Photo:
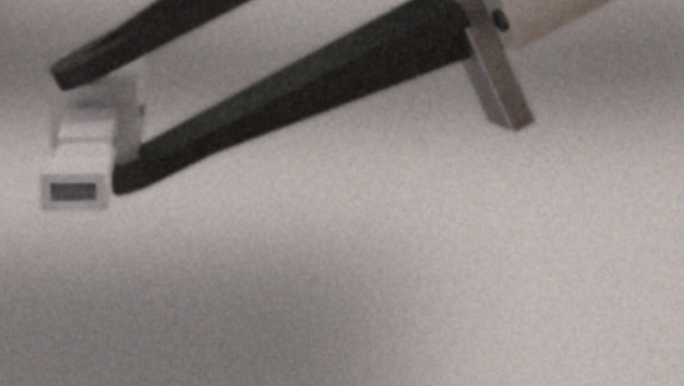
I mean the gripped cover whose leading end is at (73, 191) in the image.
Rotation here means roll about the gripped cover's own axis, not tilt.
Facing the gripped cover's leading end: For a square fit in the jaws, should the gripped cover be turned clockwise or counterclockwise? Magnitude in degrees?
Counterclockwise, 24.2°
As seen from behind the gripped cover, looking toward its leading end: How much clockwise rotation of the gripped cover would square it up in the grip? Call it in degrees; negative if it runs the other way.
+24.2
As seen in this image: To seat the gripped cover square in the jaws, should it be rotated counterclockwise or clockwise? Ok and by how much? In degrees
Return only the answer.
Counterclockwise, 24.2°
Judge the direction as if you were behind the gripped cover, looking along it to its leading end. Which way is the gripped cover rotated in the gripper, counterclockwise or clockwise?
Counterclockwise
